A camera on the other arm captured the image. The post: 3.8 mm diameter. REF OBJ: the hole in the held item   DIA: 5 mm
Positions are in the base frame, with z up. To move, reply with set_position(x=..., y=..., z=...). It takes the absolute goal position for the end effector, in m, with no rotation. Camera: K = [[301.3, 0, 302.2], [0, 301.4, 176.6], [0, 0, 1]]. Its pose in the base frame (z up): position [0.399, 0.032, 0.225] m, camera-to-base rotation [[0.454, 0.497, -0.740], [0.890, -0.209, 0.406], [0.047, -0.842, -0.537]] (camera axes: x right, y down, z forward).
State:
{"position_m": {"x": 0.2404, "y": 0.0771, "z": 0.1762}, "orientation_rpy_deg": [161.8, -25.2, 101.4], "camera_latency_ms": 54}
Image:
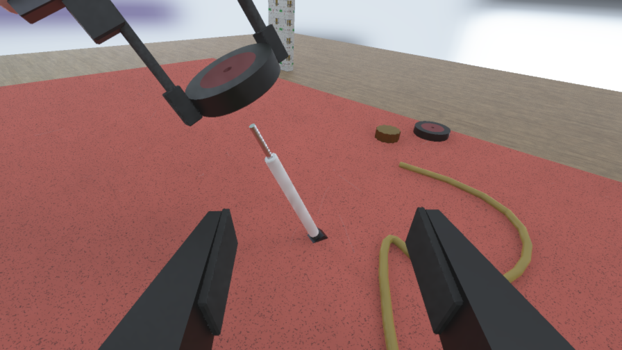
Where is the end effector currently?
{"x": 0.2404, "y": 0.0771, "z": 0.1762}

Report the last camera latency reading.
54 ms

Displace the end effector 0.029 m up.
set_position(x=0.2404, y=0.0771, z=0.2052)
